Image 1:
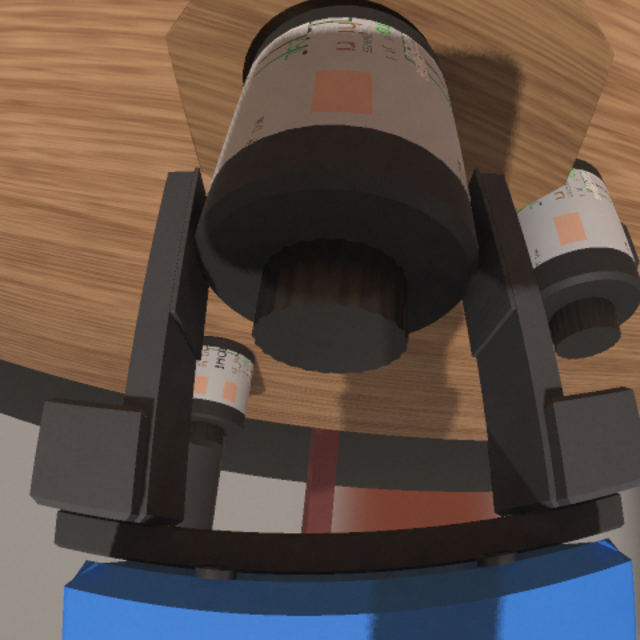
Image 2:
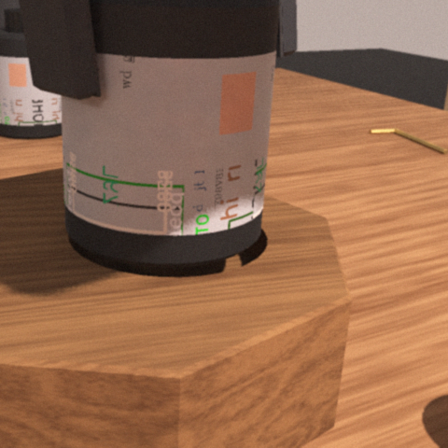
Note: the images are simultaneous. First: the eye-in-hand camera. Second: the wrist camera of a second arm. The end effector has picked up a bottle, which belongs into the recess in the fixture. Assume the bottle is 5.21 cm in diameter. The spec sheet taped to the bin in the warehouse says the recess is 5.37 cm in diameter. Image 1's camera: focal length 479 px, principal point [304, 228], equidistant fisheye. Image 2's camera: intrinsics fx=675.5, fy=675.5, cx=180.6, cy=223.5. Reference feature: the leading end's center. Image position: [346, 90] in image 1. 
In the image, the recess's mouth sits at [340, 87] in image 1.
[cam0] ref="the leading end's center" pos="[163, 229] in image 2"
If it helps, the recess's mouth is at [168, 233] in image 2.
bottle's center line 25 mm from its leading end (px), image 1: [343, 151]
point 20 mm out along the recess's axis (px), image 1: [337, 133]
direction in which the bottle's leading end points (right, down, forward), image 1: [0.10, -0.77, 0.64]
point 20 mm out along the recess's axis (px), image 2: [170, 162]
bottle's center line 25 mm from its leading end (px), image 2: [165, 138]
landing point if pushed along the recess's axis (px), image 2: [163, 234]
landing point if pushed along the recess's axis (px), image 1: [347, 87]
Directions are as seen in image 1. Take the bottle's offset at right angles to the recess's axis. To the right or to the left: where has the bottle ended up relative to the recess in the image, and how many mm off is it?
To the right, 2 mm
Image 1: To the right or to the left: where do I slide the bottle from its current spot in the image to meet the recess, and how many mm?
To the left, 2 mm
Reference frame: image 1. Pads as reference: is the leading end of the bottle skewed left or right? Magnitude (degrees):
6° right
